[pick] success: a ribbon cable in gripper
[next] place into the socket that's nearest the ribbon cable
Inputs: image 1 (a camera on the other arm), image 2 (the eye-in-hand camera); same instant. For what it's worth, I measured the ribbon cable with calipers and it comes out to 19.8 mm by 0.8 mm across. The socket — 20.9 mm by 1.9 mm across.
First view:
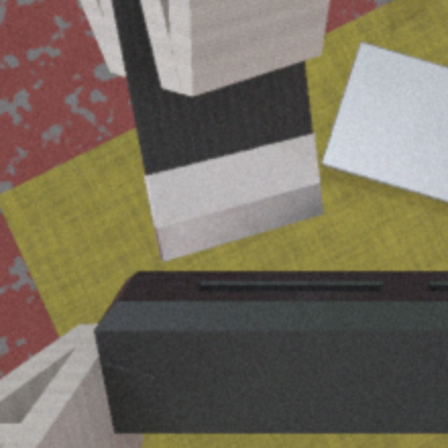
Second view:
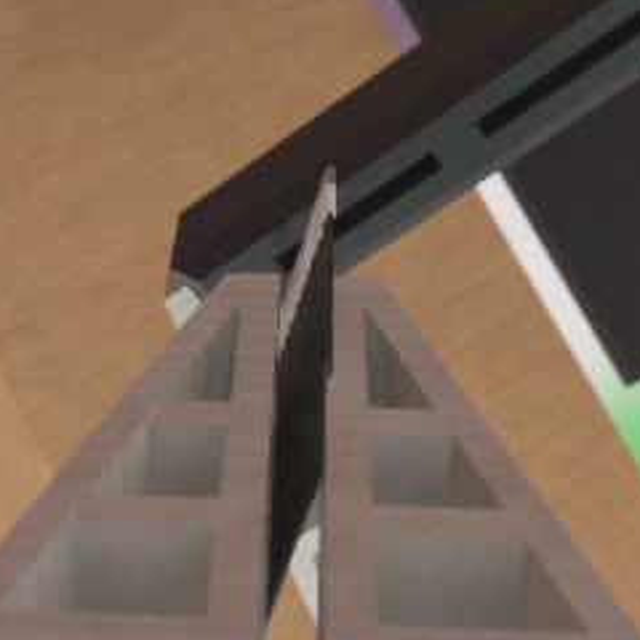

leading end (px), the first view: (245, 235)
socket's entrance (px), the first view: (290, 286)
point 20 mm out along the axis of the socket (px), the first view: (272, 118)
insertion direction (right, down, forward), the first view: [0.00, 0.87, 0.49]
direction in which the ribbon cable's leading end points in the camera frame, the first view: [0.03, 0.87, 0.49]
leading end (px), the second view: (305, 247)
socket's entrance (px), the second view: (356, 214)
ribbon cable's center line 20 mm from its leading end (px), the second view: (301, 351)
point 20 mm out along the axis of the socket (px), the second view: (362, 307)
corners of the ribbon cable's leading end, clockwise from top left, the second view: (327, 165), (335, 167), (283, 324), (276, 322)
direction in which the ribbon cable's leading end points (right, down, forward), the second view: [0.05, -0.50, 0.87]
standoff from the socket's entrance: 5.3 mm
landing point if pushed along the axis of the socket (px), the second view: (305, 224)
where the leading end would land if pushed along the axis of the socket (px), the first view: (250, 276)
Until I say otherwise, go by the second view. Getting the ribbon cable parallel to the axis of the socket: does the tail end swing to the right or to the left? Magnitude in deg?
1° right
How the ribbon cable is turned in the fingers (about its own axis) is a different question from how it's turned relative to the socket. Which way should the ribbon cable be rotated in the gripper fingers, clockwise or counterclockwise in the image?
Counterclockwise
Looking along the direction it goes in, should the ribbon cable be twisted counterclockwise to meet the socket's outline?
No.
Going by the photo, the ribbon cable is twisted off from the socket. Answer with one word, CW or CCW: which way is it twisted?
CCW
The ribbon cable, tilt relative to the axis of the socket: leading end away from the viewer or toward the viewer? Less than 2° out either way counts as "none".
none
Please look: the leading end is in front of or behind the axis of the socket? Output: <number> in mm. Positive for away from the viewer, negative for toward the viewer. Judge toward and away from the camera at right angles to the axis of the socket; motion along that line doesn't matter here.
1.0
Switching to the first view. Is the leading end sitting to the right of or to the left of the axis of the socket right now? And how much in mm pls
4.4 mm left
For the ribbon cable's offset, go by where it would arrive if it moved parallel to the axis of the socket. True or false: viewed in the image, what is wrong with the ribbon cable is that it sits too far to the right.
False
